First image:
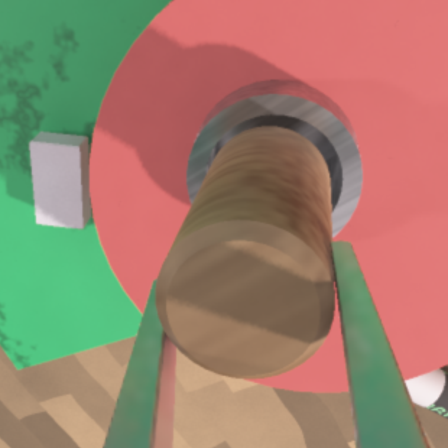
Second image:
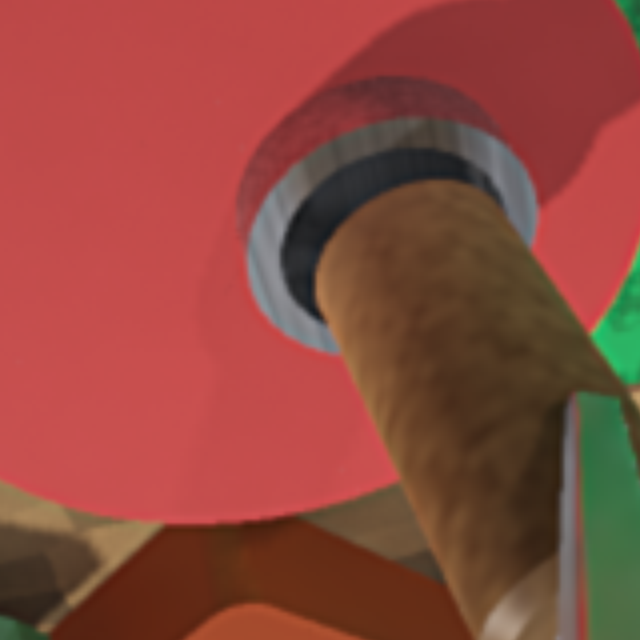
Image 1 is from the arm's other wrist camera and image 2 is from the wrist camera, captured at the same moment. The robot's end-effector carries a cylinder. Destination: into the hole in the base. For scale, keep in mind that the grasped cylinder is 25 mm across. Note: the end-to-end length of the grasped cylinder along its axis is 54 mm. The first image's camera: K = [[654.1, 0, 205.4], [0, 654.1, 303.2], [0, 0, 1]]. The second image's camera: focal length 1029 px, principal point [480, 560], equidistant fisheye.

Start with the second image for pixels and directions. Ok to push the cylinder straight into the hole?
Not yet. Tilt the cylinder's rear end 4.7° left and 2.1° toward the camera, pivoting on its tip. Then guide it straight in.
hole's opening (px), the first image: [273, 182]
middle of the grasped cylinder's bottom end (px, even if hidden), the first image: [269, 184]
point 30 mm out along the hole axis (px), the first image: [266, 251]
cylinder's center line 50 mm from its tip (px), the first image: [245, 297]
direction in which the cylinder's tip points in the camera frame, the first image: [0.15, -0.48, 0.87]
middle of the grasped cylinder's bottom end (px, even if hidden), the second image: [409, 256]
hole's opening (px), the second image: [395, 246]
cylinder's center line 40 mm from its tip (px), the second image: [549, 501]
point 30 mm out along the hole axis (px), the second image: [467, 417]
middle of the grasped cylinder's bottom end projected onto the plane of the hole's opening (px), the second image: [403, 242]
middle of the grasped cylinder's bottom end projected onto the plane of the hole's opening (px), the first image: [269, 179]

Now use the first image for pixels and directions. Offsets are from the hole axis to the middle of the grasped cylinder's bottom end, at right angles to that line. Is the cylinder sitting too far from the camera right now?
No

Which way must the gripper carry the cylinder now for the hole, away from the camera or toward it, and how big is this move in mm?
Away from the camera, 0.7 mm.

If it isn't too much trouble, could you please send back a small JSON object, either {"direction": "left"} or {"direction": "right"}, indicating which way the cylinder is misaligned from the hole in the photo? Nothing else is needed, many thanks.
{"direction": "left"}

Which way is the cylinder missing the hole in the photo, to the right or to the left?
It's missing it to the left.
